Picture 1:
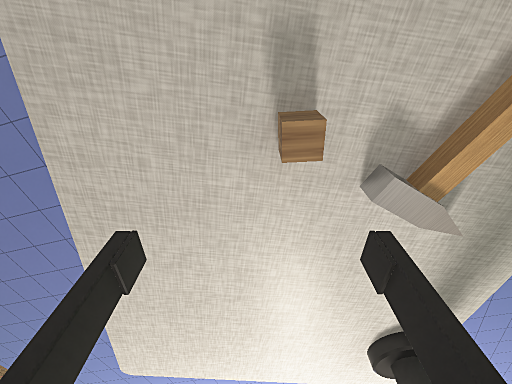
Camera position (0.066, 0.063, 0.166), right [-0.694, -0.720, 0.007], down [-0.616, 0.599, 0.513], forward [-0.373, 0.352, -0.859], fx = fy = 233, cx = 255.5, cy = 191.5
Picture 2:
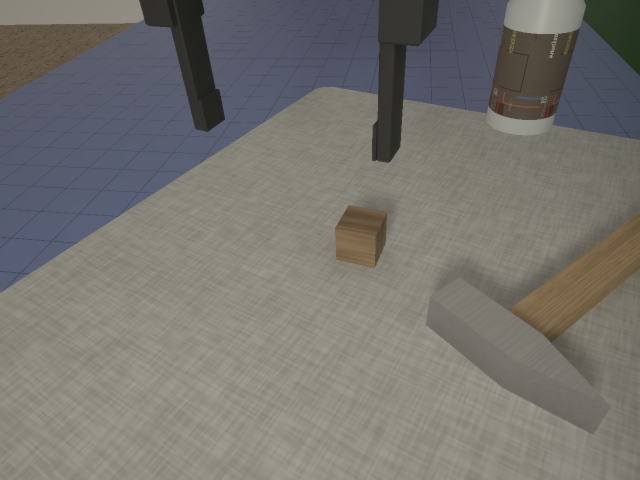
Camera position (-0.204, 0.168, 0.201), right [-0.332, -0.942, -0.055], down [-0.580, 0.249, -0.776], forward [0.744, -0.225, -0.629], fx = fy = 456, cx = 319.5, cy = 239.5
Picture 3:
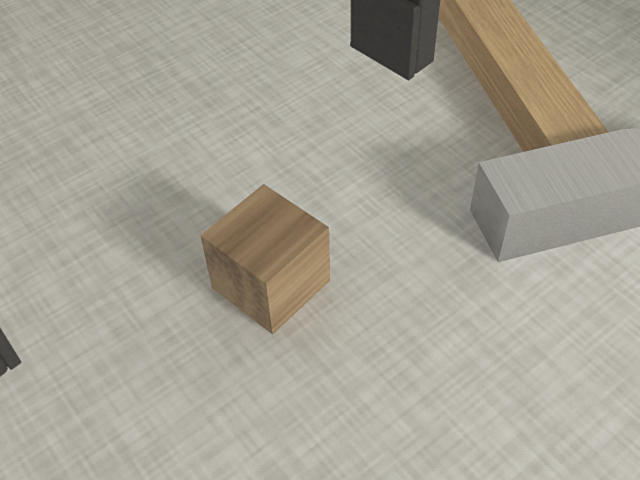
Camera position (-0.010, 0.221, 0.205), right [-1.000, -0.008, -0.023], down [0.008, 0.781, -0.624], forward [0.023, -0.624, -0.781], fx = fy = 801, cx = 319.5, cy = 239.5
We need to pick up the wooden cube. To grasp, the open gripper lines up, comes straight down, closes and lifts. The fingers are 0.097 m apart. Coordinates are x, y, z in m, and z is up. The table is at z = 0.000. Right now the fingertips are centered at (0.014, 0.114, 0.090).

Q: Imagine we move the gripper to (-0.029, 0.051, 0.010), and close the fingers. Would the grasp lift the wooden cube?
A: No

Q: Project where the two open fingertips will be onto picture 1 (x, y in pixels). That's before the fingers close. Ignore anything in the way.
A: (292, 151) and (428, 152)

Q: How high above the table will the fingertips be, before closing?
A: 0.010 m

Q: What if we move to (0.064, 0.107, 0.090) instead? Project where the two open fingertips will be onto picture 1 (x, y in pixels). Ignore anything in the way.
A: (26, 158) and (306, 159)

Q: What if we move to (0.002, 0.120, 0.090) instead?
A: (159, 266) and (366, 265)

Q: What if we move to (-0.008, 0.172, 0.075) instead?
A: (133, 295) and (290, 295)

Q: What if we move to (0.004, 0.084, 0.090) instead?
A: (204, 220) and (441, 220)
